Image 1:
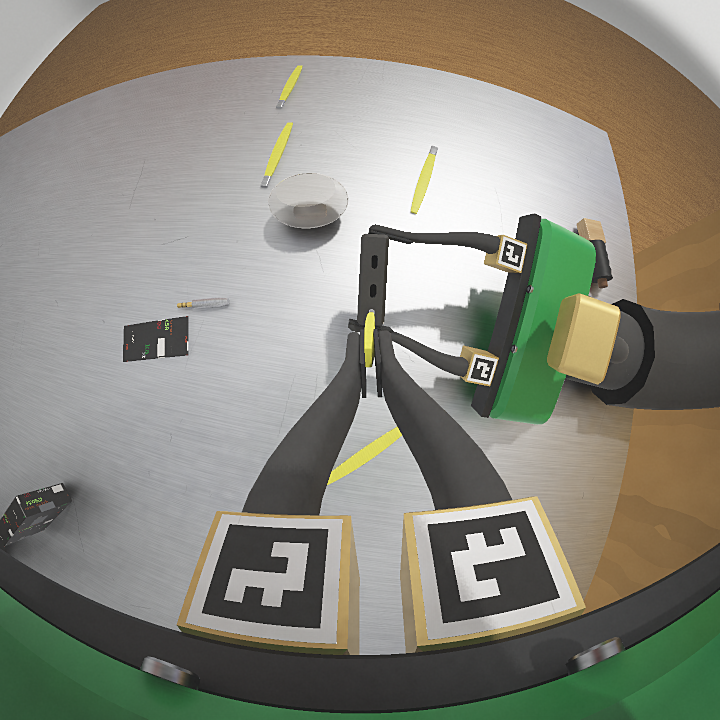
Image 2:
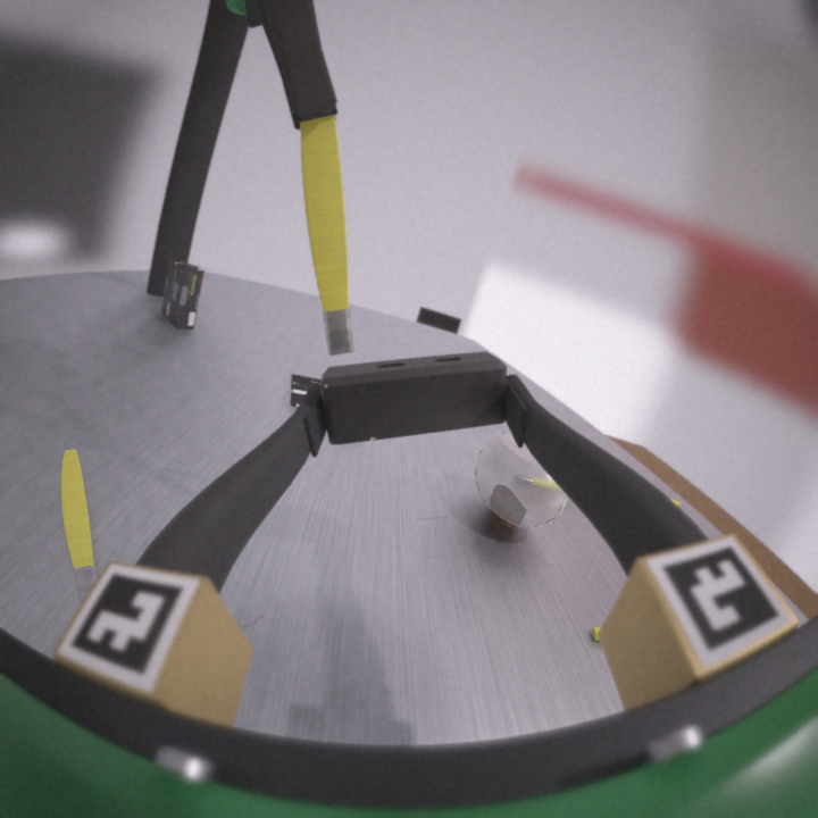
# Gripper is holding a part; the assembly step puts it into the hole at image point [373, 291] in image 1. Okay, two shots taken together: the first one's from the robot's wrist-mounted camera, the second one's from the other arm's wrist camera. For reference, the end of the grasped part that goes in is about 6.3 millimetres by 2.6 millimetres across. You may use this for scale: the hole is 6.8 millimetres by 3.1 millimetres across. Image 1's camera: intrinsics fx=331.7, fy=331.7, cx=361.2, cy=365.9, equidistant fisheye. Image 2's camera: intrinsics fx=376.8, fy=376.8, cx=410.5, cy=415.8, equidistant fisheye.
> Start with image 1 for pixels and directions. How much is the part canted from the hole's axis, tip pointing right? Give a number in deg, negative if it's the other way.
3
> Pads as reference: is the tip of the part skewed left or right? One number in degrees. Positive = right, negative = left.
2
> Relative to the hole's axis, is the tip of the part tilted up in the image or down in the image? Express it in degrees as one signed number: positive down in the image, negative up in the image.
-1
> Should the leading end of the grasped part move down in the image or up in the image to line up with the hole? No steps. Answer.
up
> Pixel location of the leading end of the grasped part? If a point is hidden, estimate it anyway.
(371, 315)
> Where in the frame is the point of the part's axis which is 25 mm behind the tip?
(371, 324)
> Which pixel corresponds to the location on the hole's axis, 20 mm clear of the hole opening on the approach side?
(375, 293)
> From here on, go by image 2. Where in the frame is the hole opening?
(390, 365)
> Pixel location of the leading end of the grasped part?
(341, 353)
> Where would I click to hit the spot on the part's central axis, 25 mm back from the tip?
(328, 246)
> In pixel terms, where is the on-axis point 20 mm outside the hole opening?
(384, 281)
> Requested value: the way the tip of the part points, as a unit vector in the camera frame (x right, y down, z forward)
[0.09, 0.94, 0.34]
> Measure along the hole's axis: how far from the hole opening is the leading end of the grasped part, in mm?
4 mm
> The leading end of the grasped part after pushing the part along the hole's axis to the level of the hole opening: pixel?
(343, 370)
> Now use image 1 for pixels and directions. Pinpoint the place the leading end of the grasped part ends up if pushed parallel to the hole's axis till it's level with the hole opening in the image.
(371, 314)
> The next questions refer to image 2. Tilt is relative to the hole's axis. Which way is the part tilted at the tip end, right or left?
Right
